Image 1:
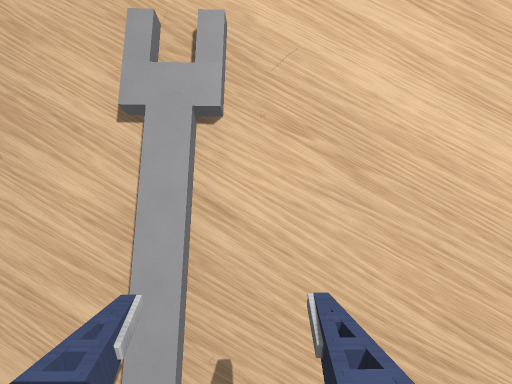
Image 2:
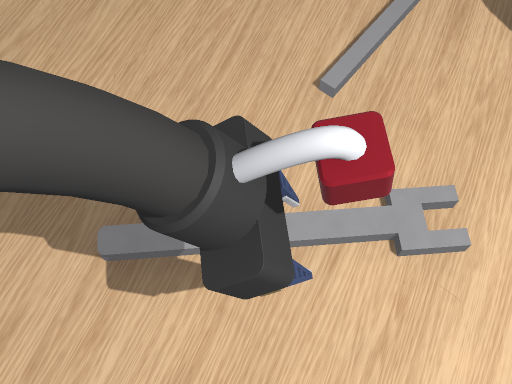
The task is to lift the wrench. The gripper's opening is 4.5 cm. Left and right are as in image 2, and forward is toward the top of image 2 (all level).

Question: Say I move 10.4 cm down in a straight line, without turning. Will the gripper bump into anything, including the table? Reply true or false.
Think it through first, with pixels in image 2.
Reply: Path of the gripper's tip: (302, 237) to (289, 284)
Height above the table: 9.4 cm to -1.0 cm
After 8.0 cm, a finger hits the wrench at (281, 241).
Answer: true
